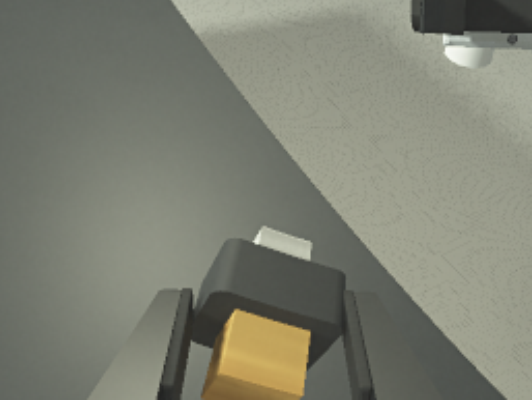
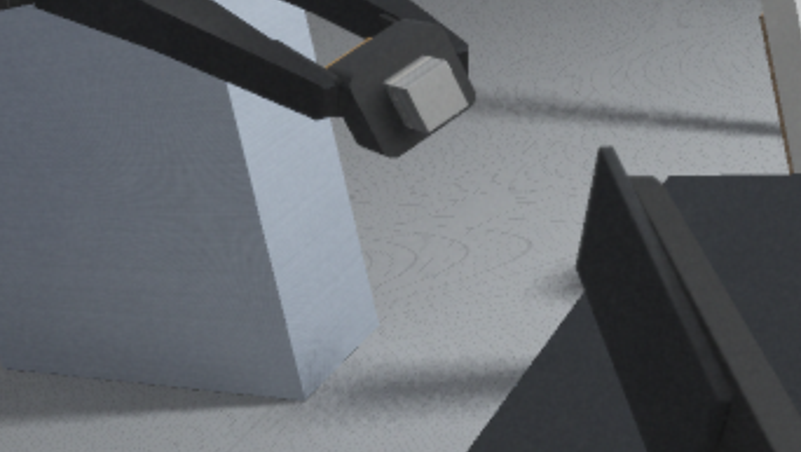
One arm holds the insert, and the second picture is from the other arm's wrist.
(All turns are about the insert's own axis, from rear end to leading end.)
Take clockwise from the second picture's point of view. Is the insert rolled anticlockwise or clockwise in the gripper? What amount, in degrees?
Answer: Anticlockwise, 20°
